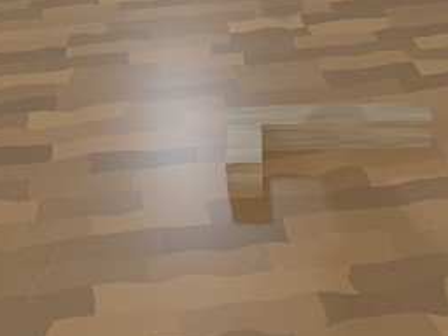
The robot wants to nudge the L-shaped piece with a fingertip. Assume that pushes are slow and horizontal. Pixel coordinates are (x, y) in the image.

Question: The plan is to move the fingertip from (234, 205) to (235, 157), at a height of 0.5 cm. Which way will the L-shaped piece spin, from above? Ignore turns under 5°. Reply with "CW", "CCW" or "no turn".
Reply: CW
